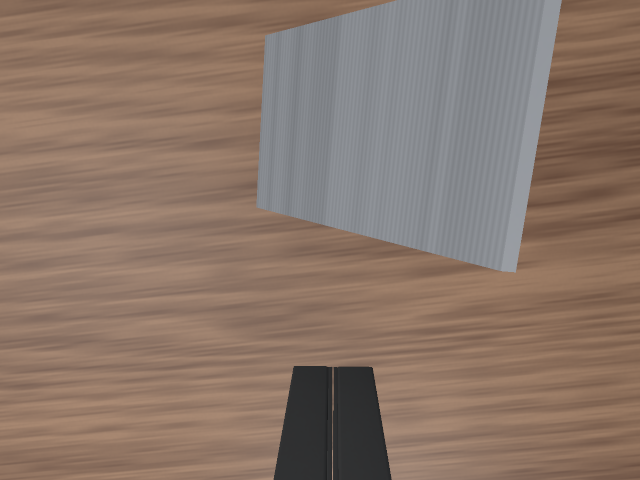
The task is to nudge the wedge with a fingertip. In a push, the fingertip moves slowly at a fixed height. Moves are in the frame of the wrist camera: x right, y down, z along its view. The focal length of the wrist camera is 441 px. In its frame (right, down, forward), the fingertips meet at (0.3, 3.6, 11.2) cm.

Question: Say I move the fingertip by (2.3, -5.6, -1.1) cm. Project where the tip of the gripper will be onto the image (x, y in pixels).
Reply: (434, 152)

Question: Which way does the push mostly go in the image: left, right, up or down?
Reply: up

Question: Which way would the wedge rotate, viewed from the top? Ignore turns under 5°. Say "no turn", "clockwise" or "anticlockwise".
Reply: anticlockwise
